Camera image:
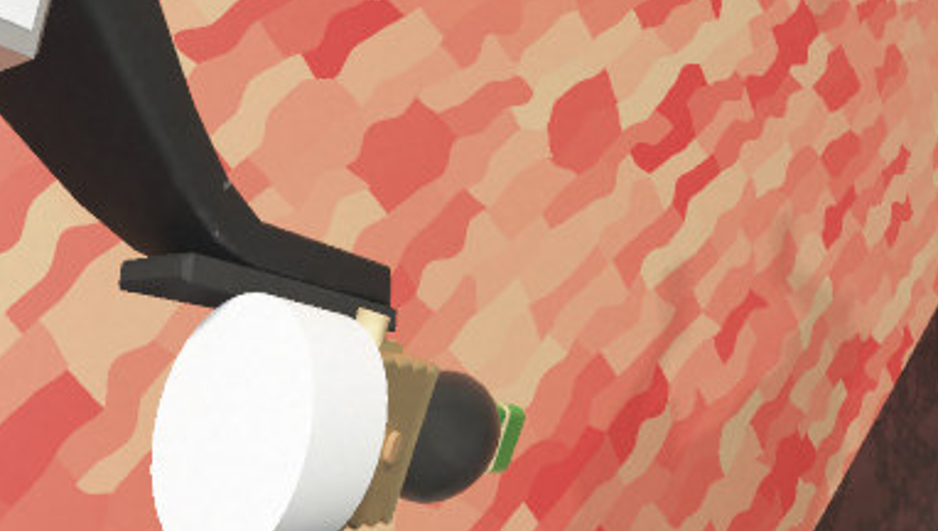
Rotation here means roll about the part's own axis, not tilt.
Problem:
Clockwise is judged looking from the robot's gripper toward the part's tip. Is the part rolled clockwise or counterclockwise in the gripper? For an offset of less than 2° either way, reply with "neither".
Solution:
clockwise

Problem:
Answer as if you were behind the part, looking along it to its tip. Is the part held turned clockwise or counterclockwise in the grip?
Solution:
clockwise
